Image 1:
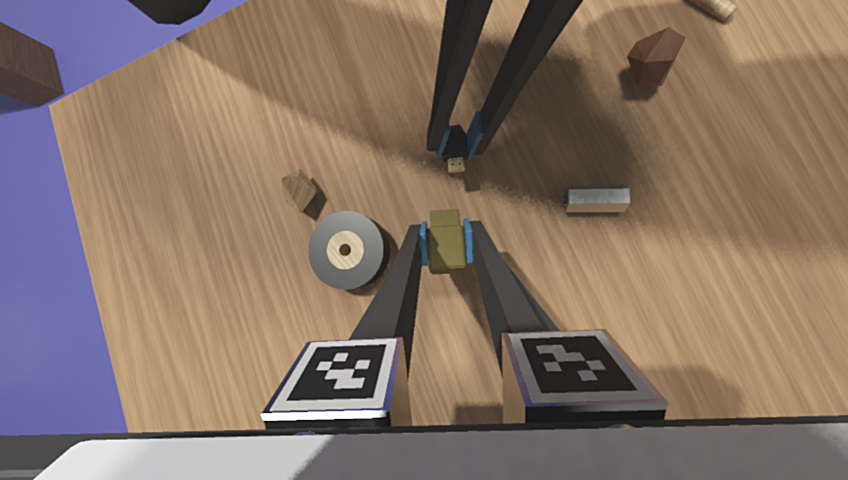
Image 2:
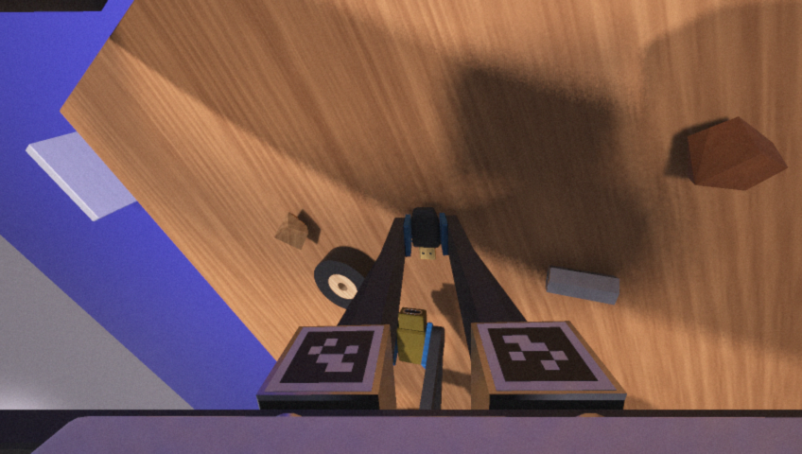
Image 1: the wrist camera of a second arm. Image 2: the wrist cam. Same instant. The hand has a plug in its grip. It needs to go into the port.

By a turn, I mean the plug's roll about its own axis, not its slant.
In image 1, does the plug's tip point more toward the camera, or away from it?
toward
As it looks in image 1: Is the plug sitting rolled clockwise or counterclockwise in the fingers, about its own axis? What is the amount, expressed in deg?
counterclockwise, 17 deg
